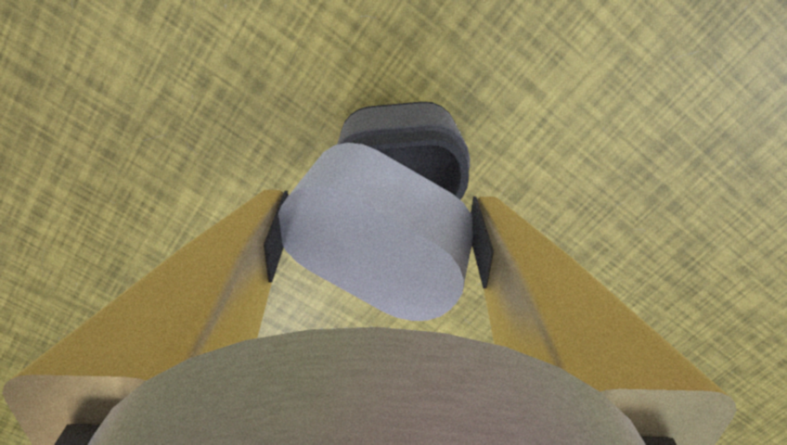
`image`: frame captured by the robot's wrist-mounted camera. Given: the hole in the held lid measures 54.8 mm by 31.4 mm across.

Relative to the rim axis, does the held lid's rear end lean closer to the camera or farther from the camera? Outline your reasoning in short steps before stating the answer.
Leading end at (391, 208)
20 mm back along its center line: (374, 245)
If it were straight, that would be at (391, 236)
The difference has a component of 9.8 px farther from the camera
At about 2.99 px/mm, that's 9.8 / 2.99 = 3.3 mm
Its rear end leans asin(3.3 / 20) = 9° that way, so its leading end points closer to the camera
So: Farther

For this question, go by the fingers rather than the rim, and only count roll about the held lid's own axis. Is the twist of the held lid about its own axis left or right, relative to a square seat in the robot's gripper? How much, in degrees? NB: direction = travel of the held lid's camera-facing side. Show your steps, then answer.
Across its leading end, its midline runs from (315, 164) to (465, 250)
Square in the fingers, that would run from (310, 193) to (477, 224)
So it's rolled about 24° right
So: 24° right

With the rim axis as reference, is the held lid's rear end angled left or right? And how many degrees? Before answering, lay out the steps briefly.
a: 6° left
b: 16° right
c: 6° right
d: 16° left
Leading end at (391, 208)
20 mm back along its center line: (374, 245)
If it were straight, that would be at (391, 236)
The difference has a component of 18.6 px left
At about 3.39 px/mm, that's 18.6 / 3.39 = 5.5 mm
Its rear end leans asin(5.5 / 20) = 16° that way, so its leading end points right
So: d

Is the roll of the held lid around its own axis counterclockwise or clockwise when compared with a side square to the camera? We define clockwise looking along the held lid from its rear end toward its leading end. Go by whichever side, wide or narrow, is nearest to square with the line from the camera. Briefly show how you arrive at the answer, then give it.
Across its leading end, its midline runs from (315, 164) to (465, 250)
Square to the camera, that would run from (312, 171) to (469, 244)
So it's rolled about 6° clockwise
So: Clockwise

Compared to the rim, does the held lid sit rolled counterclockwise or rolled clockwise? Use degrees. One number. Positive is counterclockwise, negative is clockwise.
-32

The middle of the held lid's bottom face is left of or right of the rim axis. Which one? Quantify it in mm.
4.3 mm left

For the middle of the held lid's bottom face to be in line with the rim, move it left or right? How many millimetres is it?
4.3 mm right

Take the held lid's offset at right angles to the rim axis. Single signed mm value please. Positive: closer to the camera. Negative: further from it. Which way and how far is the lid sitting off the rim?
4.0

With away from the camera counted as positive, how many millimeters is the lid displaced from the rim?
-4.0 mm
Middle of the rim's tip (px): (401, 179)
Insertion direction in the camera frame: [0.00, -0.42, 0.91]
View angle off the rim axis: 21°
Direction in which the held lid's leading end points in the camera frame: [0.26, -0.57, 0.78]
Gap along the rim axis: 36.0 mm
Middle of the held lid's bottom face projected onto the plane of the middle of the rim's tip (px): (390, 171)
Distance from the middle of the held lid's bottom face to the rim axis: 5.9 mm
